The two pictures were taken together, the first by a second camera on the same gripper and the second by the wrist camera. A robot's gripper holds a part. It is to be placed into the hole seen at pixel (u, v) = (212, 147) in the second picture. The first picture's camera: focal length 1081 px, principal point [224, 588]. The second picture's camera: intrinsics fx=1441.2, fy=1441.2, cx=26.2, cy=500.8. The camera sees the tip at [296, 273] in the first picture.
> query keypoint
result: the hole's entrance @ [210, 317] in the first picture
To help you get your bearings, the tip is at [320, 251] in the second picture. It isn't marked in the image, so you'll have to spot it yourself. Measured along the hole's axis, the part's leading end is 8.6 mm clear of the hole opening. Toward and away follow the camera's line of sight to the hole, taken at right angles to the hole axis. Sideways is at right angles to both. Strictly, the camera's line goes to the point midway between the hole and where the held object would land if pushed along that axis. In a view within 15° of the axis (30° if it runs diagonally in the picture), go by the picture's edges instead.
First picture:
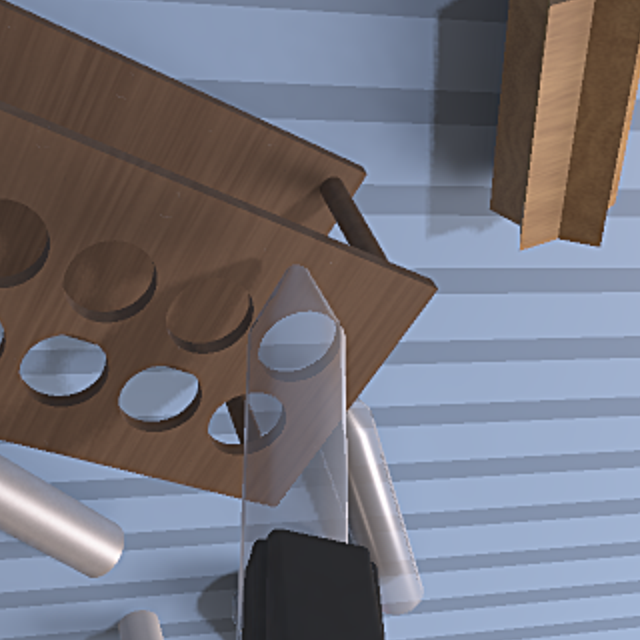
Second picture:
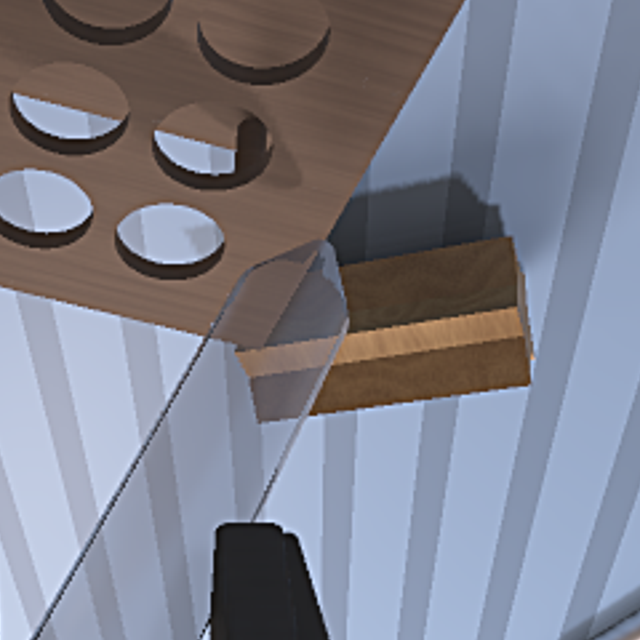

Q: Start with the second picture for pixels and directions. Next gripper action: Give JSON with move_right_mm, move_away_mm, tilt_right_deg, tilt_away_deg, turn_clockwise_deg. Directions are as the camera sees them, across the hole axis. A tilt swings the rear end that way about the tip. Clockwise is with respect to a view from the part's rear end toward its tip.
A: {"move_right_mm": -14.9, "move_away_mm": -9.7, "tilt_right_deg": 16, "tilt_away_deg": 13, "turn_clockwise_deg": 0}
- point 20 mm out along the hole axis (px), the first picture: [237, 389]
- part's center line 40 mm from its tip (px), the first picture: [294, 480]
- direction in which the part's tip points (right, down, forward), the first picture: [0.04, -0.89, 0.45]
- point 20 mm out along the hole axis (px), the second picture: [201, 262]
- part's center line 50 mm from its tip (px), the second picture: [190, 500]
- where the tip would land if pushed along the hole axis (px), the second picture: [322, 204]
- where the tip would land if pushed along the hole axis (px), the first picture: [282, 244]
